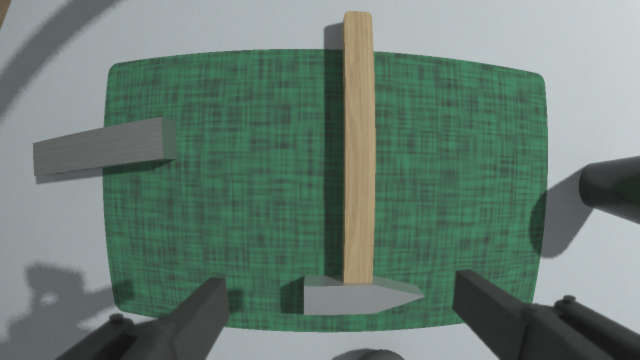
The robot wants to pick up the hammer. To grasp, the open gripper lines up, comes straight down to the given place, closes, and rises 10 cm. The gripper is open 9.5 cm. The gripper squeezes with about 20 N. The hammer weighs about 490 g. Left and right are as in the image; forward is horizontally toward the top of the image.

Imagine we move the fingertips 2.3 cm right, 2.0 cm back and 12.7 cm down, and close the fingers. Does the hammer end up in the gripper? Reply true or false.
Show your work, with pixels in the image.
Open fingertips: (299, 258) and (415, 254)
Their height above the table: 2.2 cm
Way in: clear.
Between the pads: nothing. They close 0.2 cm short of it.
Answer: false

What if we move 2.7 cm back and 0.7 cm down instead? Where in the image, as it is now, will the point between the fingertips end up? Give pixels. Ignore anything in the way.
(341, 345)

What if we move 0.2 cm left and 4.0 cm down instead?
(334, 268)

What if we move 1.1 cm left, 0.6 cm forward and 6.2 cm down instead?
(315, 246)

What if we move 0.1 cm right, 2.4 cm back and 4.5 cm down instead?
(338, 305)

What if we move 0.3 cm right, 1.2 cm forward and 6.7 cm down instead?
(340, 234)

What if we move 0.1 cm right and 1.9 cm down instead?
(343, 282)

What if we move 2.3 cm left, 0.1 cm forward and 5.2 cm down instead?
(294, 259)

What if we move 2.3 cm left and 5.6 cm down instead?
(294, 259)
